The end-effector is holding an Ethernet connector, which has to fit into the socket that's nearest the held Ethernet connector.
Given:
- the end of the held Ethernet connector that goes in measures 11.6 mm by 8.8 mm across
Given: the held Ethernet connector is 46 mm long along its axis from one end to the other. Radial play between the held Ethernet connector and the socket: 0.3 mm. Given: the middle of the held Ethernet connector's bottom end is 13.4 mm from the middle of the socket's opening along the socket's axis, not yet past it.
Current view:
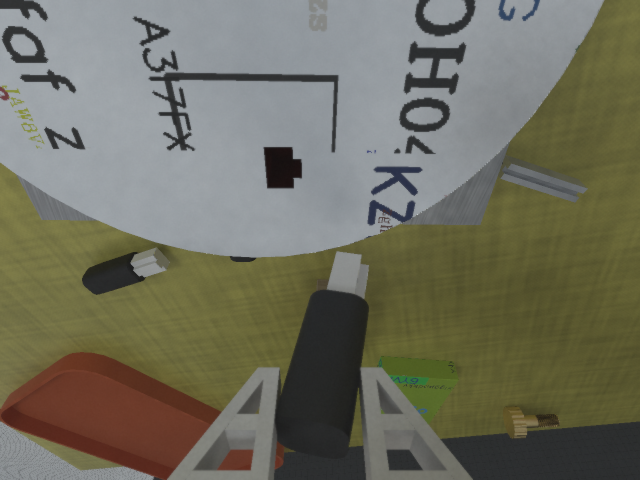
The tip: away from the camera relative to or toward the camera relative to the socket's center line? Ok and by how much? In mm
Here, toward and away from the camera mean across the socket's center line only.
away, 22.7 mm
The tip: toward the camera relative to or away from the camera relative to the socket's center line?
away
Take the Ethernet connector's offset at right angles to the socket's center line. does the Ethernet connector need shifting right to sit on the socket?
no
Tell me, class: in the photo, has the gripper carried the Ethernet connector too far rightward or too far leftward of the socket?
It has carried it too far rightward.
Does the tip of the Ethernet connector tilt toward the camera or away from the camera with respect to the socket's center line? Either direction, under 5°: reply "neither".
neither
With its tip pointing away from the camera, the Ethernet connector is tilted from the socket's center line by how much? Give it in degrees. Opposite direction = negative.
+0.2
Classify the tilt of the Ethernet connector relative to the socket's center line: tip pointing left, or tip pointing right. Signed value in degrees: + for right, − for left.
+11.7
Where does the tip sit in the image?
(348, 268)
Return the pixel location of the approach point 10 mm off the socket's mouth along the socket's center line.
(276, 189)
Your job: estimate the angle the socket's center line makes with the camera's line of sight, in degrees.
30.6°
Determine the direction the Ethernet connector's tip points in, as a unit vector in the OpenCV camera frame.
[0.20, -0.63, 0.75]
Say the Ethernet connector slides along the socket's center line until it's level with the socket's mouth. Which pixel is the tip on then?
(345, 236)
